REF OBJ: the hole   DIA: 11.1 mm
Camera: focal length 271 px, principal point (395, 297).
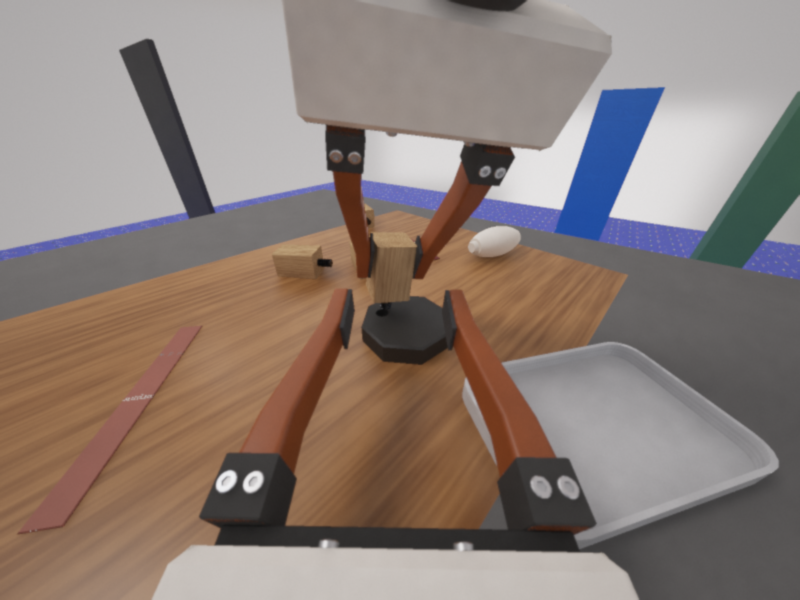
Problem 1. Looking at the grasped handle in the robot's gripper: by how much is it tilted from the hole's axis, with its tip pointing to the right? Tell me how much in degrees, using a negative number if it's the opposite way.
-6
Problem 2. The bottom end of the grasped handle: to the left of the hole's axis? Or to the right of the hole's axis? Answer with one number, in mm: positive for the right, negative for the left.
+3.0
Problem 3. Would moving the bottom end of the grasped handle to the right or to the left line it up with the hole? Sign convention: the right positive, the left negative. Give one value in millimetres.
-3.0
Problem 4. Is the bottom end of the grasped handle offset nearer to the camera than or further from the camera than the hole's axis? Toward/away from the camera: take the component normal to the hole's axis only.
Further
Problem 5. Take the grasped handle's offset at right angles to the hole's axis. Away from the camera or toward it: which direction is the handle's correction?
Toward the camera.
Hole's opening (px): (382, 312)
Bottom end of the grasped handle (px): (385, 307)
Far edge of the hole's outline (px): (382, 309)
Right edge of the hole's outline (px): (388, 312)
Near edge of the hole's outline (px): (382, 316)
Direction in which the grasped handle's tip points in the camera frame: [-0.11, 0.84, 0.53]
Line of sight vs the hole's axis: 54°
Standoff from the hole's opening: 1.6 mm
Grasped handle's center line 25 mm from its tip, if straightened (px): (384, 282)
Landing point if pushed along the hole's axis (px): (385, 308)
